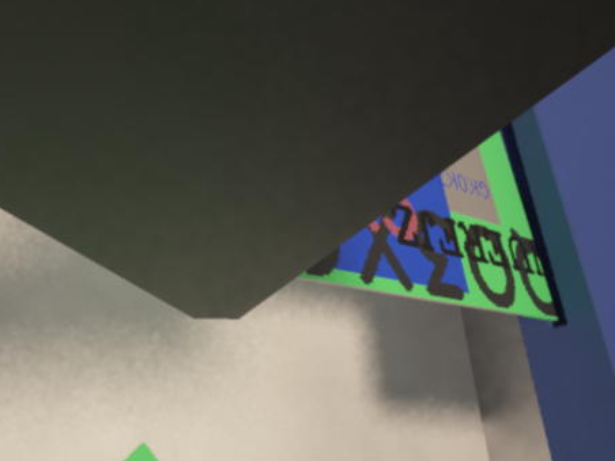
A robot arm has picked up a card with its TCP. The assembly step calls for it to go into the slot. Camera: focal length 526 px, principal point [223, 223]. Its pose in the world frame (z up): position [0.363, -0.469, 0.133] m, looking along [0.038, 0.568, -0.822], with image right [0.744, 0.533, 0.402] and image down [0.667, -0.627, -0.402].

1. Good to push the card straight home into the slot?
Not yet. Tilt the card's rear end 7° farther from the camera, pivoting on its tip. Then push it straight in.
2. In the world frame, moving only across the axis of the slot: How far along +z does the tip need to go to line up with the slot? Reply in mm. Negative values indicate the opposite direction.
0
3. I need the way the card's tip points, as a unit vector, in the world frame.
[0.78, 0.61, -0.11]
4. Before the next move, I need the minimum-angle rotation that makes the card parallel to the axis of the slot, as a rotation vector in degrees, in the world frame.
[3, -5, -4]
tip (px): [516, 191]
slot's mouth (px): [522, 192]
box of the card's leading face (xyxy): [483, 89, 556, 313]
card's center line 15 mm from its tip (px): [468, 174]
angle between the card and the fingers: 60°
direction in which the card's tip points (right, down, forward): [0.87, 0.18, 0.47]
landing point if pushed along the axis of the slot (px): [522, 193]
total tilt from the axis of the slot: 7°
